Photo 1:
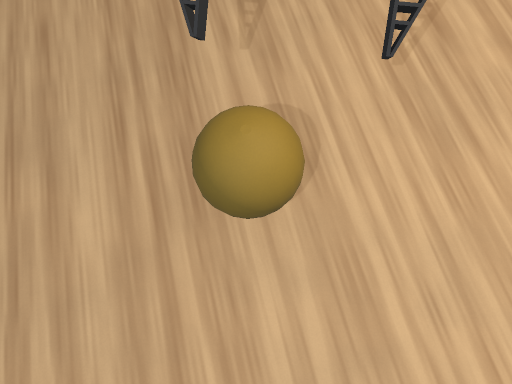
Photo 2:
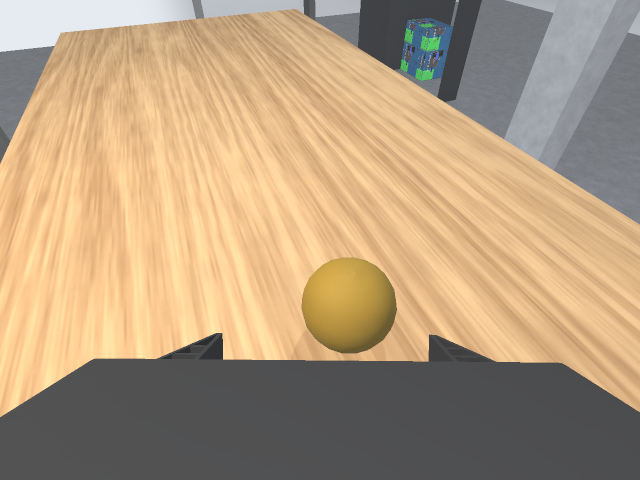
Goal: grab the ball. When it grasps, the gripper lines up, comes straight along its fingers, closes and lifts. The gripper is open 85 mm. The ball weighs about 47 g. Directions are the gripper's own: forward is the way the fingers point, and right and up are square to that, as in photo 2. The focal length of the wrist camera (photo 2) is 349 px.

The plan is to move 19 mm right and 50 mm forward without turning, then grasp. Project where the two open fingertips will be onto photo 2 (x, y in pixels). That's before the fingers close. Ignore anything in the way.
(283, 317) and (436, 318)

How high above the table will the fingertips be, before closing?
24 mm

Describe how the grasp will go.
It's held firmly, and lifts cleanly.

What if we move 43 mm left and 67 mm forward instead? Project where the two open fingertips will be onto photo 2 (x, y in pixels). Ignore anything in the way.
(185, 308) and (325, 309)

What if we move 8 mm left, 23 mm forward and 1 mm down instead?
(221, 335) and (397, 337)
